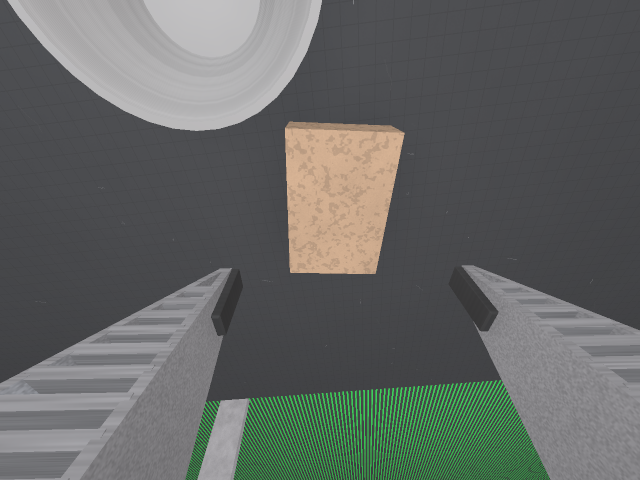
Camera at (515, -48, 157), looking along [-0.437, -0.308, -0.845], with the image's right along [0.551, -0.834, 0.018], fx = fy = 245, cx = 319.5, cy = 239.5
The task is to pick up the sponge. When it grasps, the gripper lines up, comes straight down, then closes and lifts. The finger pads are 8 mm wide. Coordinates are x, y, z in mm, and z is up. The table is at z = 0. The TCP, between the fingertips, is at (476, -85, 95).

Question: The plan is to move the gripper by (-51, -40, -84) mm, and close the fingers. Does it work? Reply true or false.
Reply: false

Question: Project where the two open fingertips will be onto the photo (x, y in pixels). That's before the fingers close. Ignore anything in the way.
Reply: (290, 268) and (381, 267)

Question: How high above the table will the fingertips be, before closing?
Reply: 11 mm
